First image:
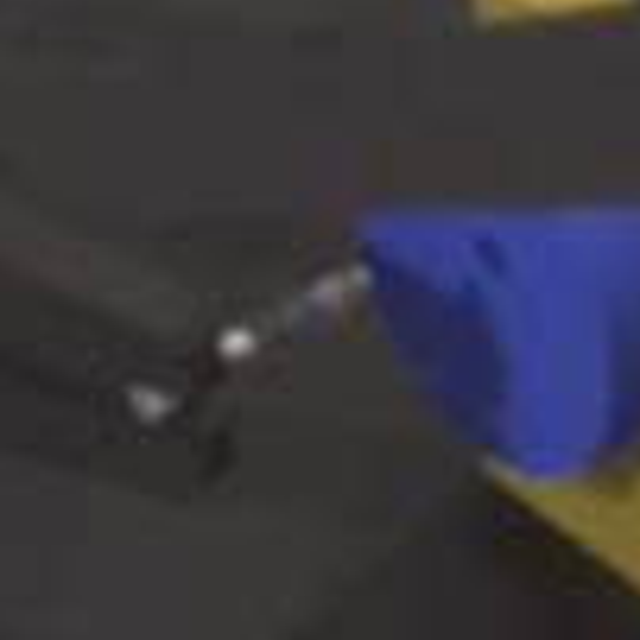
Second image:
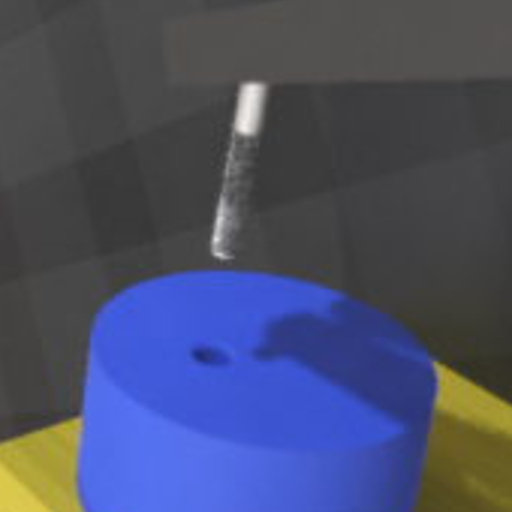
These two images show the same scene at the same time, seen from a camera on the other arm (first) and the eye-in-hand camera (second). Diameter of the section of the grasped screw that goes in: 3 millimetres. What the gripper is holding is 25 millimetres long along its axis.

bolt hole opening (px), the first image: x=488, y=260
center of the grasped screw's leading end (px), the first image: x=360, y=282
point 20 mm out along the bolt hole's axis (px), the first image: x=325, y=339
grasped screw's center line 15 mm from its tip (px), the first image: x=233, y=350
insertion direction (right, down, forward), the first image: [0.83, -0.37, 0.42]
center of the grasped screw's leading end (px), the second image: x=224, y=252
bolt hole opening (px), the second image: x=213, y=353
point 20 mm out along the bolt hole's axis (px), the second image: x=237, y=188
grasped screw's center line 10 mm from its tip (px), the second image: x=241, y=164
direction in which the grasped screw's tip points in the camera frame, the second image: [-0.17, 0.95, 0.27]
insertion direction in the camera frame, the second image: [-0.12, 0.94, 0.31]
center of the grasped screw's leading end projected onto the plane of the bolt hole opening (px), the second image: x=207, y=368
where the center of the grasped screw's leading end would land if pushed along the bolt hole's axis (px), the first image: x=474, y=228
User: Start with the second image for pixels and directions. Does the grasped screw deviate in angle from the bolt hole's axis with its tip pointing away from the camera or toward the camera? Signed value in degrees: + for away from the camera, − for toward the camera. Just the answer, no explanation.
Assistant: -2
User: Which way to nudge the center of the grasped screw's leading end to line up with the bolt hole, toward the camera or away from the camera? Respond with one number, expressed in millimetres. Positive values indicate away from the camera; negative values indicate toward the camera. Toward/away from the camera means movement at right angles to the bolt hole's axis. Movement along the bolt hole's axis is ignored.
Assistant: +3.5
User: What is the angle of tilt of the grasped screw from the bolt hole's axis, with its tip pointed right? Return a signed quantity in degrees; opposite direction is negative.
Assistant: -2
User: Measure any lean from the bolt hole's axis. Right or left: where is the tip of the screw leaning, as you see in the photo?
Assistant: left
